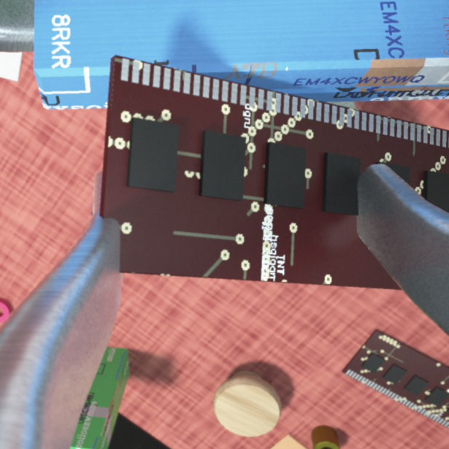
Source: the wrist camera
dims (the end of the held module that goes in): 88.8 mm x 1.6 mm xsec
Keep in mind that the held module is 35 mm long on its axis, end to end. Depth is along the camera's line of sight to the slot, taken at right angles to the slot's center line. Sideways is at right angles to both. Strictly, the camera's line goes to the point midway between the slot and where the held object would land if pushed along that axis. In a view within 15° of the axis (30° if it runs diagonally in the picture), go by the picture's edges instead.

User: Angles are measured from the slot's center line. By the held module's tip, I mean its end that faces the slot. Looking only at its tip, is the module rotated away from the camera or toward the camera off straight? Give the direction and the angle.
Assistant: Toward the camera, 8°
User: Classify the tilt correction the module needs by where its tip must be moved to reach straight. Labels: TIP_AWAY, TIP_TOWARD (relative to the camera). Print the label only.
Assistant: TIP_AWAY
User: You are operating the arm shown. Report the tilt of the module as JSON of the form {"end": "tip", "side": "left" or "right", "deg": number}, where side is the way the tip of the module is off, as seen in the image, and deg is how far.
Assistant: {"end": "tip", "side": "right", "deg": 9}
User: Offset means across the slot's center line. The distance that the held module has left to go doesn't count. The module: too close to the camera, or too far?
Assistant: Too close
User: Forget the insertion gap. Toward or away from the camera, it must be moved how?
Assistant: Away from the camera
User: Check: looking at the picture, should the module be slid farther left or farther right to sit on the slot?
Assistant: Farther right
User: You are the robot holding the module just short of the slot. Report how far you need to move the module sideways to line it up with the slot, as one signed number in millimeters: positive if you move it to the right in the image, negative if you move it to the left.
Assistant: +7.1 mm
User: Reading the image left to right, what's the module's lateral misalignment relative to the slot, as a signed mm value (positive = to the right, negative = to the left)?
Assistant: -7.1 mm
